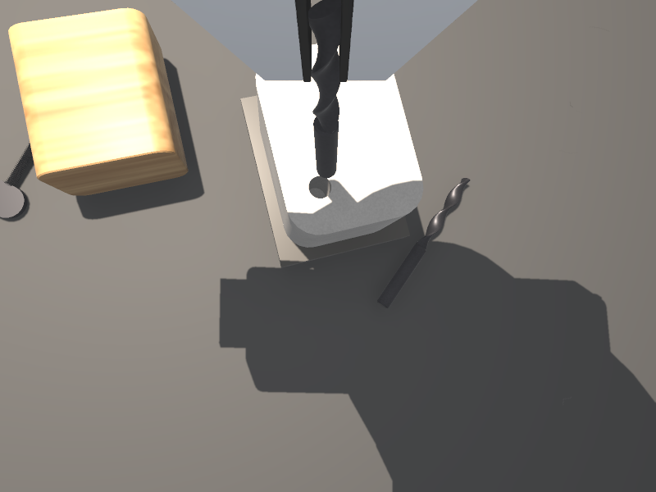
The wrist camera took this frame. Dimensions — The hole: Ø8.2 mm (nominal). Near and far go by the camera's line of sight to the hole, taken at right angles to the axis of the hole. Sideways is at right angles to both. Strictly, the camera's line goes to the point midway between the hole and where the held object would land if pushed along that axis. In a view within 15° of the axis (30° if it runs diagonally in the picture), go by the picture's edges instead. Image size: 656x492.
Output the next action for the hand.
Swing the held bit's top 8.1° right, pivoting on its bottom. Shift the held bit 3.4 mm to the near side. Then guide it straight in.
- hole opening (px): (320, 187)
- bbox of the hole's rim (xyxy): [308, 176, 331, 198]
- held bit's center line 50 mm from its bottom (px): (325, 89)
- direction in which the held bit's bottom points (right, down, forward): [0.00, 0.18, 0.98]
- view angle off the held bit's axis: 20.3°

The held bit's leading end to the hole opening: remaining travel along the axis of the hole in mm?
Can't tell exactly from nearly end-on: probably 4 to 21 mm. A look from the side would settle it.
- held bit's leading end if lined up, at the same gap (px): (323, 178)
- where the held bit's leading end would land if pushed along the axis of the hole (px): (322, 178)
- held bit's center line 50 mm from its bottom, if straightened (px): (353, 107)
